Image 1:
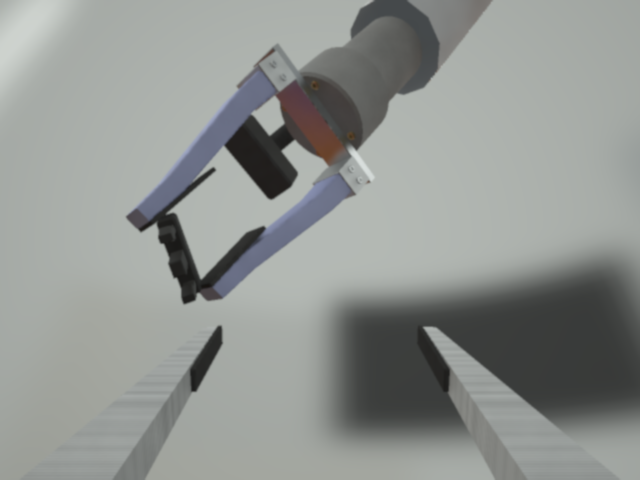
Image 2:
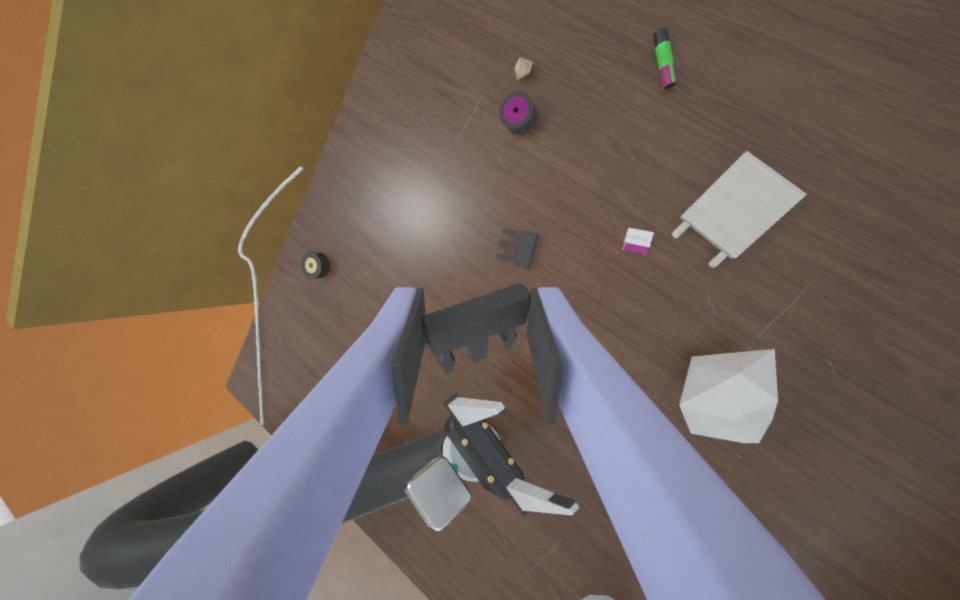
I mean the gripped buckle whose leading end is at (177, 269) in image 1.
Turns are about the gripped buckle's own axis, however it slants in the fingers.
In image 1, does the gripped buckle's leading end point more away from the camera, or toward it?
toward

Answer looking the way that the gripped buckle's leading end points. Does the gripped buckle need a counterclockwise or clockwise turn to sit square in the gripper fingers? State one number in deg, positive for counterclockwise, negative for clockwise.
-22

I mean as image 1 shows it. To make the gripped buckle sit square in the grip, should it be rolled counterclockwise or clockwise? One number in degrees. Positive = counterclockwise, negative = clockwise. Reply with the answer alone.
22

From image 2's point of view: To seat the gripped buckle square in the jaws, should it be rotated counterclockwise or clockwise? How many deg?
22° clockwise

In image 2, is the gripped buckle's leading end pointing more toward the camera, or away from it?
away

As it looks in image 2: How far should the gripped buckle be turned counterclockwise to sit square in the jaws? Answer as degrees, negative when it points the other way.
-22
